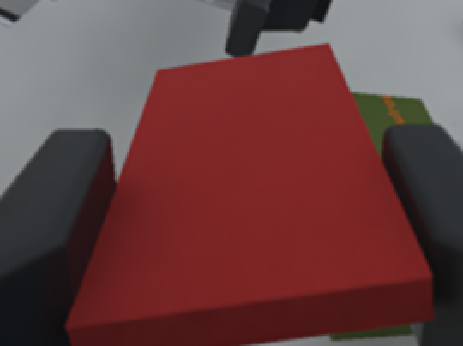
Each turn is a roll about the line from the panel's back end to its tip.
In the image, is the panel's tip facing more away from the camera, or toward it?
away

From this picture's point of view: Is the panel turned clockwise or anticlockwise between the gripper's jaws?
anticlockwise
